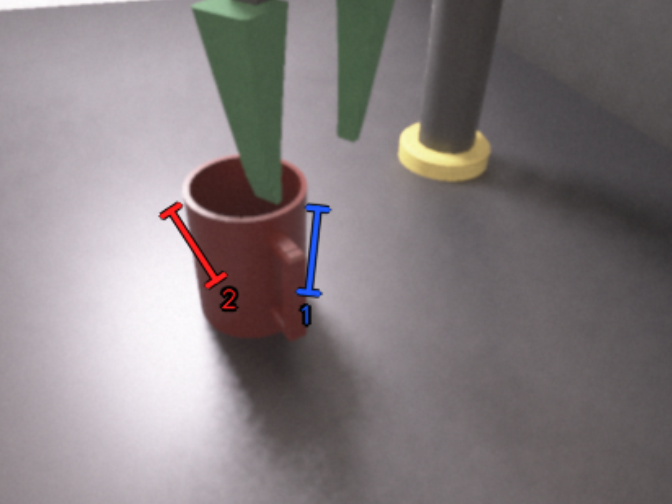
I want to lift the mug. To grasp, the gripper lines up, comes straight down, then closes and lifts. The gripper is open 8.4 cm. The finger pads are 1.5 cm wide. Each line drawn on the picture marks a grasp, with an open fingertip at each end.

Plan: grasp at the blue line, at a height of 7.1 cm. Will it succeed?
No
